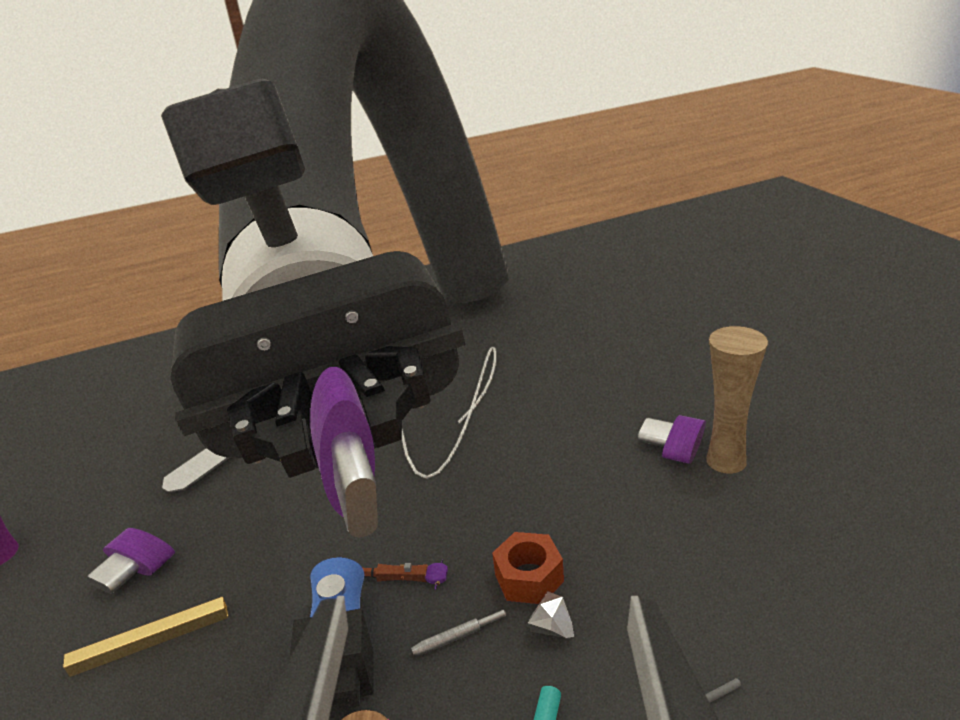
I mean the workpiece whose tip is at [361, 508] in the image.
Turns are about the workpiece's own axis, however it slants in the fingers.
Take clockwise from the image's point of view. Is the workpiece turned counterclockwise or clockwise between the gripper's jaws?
clockwise

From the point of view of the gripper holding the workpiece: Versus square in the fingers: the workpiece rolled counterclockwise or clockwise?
counterclockwise

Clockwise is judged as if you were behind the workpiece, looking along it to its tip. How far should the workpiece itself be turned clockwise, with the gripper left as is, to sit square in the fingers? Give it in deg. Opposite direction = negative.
12.3
